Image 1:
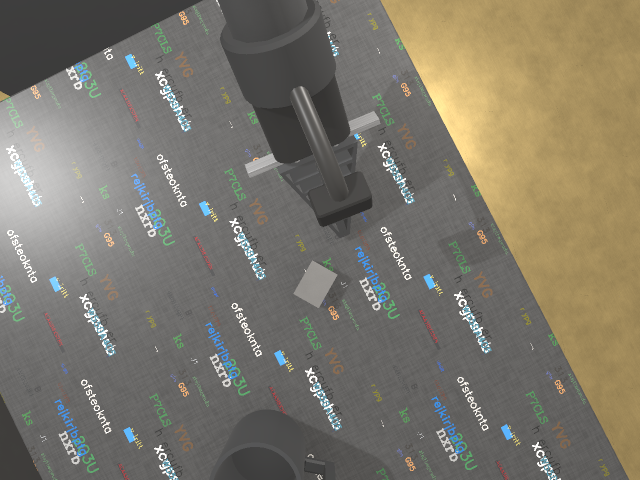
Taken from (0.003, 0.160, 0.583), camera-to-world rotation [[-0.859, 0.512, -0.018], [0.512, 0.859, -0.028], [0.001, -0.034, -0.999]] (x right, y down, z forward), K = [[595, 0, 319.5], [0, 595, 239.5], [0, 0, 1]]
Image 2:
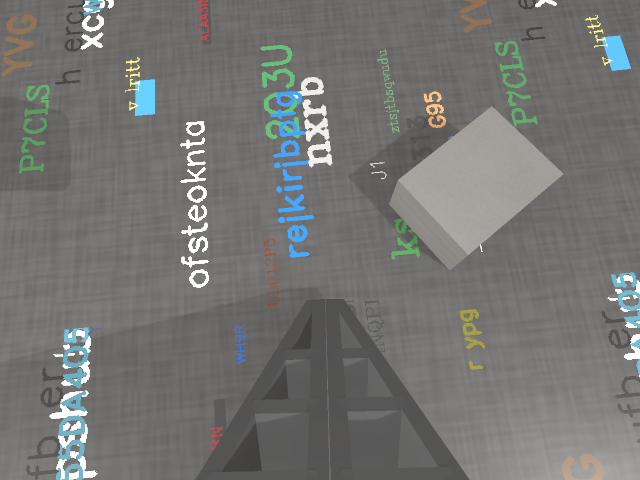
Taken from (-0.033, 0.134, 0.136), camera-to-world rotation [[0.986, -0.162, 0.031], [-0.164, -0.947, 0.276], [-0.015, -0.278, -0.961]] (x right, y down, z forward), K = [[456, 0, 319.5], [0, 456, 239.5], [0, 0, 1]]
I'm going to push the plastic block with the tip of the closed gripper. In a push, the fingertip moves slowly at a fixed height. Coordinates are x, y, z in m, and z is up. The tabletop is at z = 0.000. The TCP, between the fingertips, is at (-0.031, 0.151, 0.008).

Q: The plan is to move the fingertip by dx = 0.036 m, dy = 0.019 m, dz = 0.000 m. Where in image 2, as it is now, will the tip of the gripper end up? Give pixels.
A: (434, 226)

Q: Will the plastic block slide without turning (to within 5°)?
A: Yes

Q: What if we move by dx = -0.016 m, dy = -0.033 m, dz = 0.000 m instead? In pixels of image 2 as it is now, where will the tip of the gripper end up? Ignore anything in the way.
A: (285, 446)
